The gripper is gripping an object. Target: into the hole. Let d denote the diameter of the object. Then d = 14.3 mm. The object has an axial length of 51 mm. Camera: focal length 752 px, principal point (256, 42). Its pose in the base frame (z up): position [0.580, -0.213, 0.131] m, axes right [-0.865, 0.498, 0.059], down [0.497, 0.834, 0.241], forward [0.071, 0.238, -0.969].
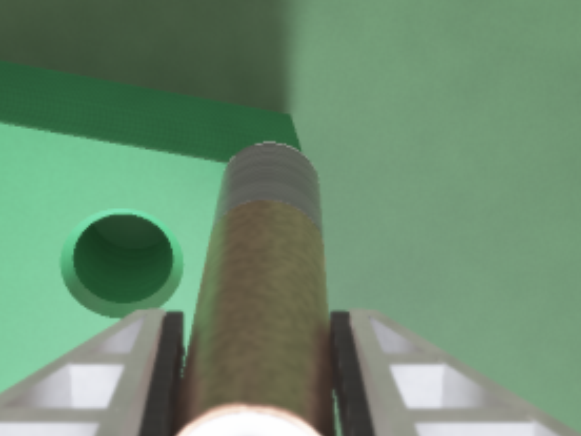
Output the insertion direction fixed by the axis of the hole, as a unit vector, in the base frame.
[0.00, 0.00, -1.00]
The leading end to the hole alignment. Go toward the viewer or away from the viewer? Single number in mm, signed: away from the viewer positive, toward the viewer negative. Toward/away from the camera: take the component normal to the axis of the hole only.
15
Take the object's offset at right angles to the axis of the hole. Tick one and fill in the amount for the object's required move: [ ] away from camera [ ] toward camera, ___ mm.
Away from camera, 15 mm
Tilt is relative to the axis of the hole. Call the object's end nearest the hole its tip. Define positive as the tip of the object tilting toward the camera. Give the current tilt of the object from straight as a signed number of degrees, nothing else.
3
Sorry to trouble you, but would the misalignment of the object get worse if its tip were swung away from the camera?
No
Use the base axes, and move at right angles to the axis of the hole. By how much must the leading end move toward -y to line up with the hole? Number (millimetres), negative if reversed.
-1
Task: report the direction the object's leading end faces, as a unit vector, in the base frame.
[-0.12, 0.01, -0.99]
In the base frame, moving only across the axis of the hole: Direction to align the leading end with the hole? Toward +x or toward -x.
+x
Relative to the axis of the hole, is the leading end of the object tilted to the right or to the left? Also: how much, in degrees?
right, 6°
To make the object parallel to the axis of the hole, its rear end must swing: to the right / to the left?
right
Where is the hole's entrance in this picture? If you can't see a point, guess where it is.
(122, 264)
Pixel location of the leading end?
(270, 186)
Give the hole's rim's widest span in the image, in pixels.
102 px
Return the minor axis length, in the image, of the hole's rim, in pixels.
90 px
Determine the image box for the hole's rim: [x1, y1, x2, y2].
[71, 218, 172, 309]
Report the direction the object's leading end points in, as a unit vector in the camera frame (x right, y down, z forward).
[0.05, -0.29, 0.96]
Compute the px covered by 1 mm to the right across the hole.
6.7
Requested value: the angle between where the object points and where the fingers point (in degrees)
7°
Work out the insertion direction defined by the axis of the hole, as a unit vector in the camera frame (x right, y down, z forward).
[-0.06, -0.24, 0.97]
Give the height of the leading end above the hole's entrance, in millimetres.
3 mm
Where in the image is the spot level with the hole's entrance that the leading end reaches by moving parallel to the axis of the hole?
(268, 177)
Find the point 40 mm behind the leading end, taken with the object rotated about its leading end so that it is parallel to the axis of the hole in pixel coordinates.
(303, 370)
